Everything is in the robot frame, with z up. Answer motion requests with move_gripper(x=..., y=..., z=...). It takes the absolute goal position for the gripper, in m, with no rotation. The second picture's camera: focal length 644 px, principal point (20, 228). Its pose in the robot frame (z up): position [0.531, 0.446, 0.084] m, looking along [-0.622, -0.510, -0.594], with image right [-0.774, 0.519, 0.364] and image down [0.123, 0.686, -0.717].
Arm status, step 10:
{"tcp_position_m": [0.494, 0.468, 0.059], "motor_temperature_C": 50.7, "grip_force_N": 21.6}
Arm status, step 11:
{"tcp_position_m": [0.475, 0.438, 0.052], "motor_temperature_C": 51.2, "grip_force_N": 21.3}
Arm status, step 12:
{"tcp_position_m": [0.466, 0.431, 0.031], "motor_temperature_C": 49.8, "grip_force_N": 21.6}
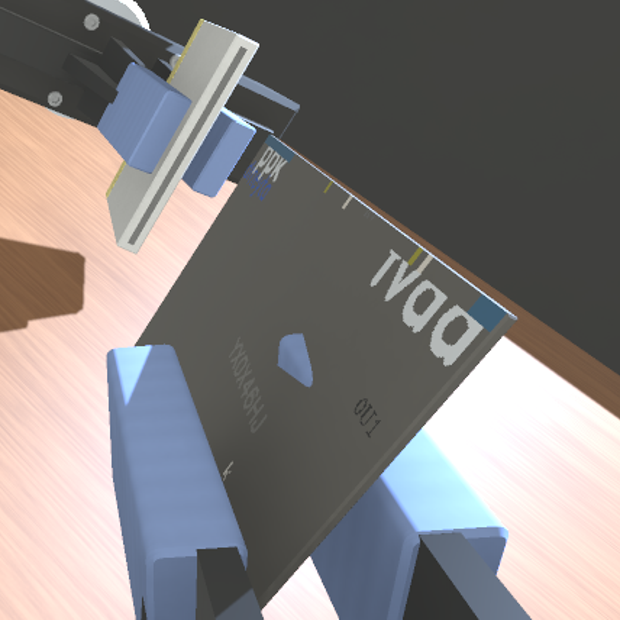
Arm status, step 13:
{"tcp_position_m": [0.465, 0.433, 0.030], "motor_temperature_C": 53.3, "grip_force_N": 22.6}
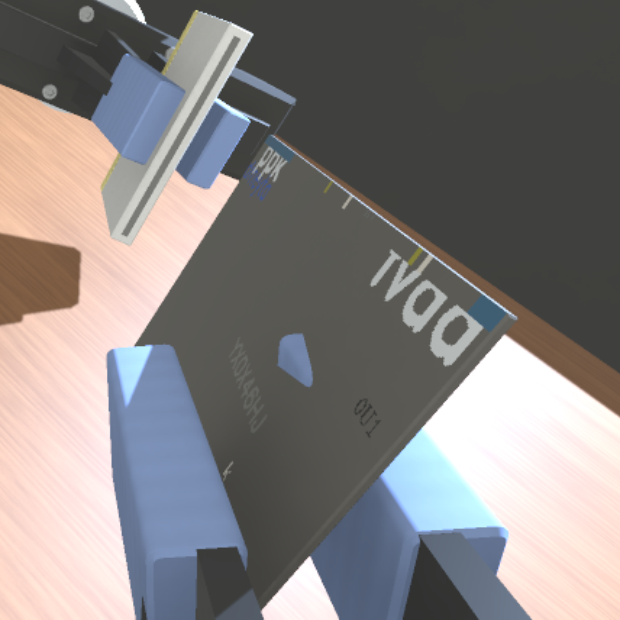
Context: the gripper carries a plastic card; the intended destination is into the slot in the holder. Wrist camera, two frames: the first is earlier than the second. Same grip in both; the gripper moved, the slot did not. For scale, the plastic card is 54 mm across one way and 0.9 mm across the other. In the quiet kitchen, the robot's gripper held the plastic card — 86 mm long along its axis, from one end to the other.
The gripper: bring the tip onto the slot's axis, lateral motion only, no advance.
move_gripper(x=0.468, y=0.426, z=0.043)
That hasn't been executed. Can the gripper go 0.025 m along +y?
move_gripper(x=0.465, y=0.458, z=0.030)
